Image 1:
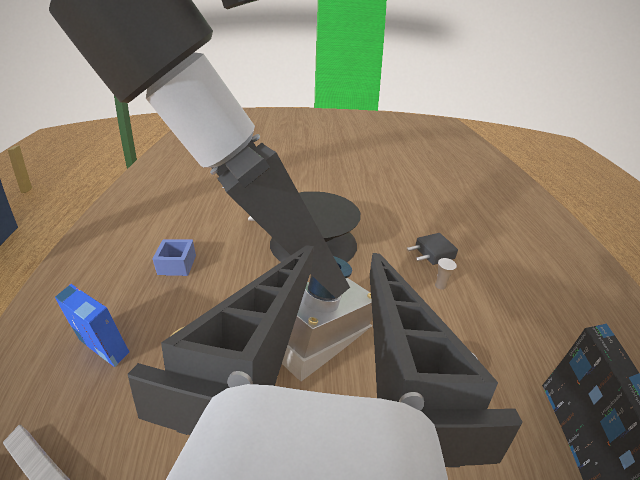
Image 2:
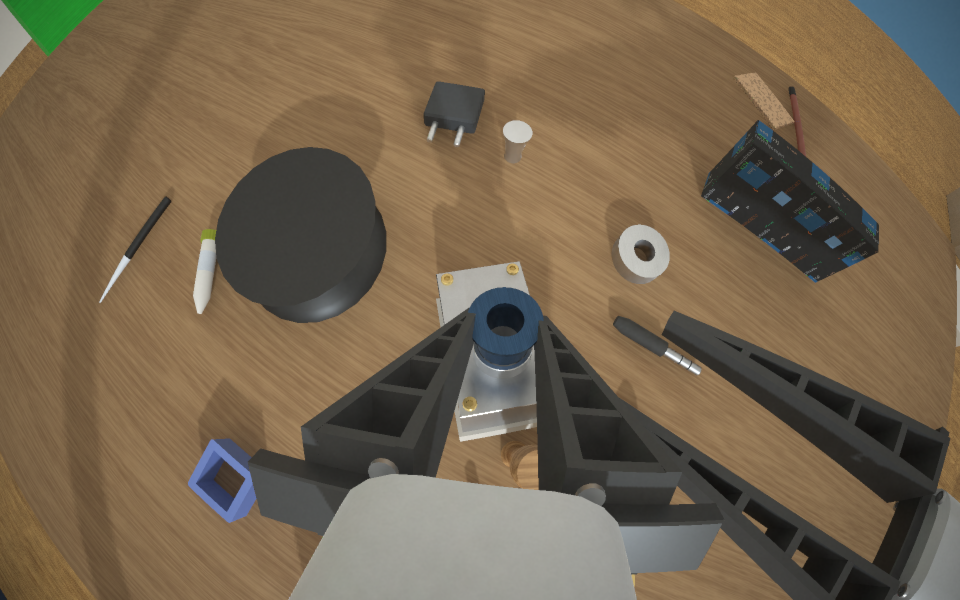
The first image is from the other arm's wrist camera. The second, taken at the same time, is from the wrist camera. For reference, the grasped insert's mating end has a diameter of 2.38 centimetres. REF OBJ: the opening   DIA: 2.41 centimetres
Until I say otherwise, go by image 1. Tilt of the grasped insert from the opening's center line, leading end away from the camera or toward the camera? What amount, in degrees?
0 degrees
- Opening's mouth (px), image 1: (323, 290)
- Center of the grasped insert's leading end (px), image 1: (323, 289)
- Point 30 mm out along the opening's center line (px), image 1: (333, 255)
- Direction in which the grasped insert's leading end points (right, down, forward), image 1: [-0.23, 0.89, 0.38]
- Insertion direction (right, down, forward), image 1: [-0.23, 0.89, 0.38]
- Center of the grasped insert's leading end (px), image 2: (503, 341)
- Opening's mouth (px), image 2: (503, 342)
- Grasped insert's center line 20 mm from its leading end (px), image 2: (505, 320)
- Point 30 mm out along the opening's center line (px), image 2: (506, 309)
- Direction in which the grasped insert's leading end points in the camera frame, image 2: [0.00, 0.52, 0.85]
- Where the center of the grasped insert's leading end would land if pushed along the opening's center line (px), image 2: (502, 342)
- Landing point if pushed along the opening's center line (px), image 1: (323, 290)
